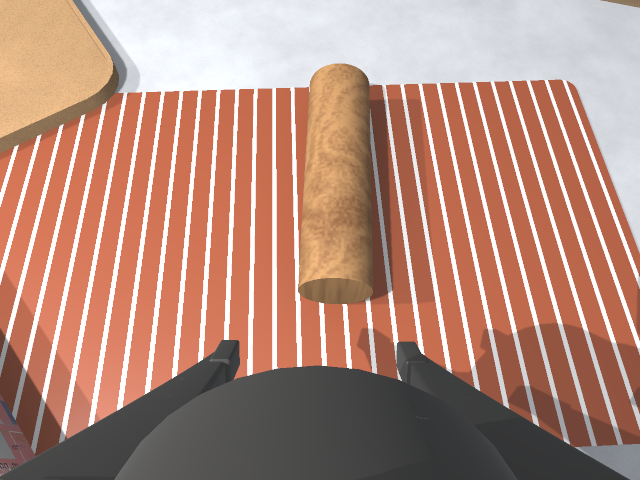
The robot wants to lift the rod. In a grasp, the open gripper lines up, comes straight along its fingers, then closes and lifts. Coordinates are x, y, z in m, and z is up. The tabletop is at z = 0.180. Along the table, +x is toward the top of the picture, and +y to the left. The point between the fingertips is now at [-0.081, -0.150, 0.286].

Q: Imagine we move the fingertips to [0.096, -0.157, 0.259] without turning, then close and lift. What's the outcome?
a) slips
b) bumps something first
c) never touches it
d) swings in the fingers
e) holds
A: c

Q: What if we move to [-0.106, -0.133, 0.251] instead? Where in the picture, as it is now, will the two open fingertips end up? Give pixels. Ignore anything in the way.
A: [203, 436] and [342, 437]

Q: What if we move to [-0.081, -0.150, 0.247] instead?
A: [253, 374] and [382, 375]

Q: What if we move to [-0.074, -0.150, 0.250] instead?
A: [253, 355] and [382, 356]
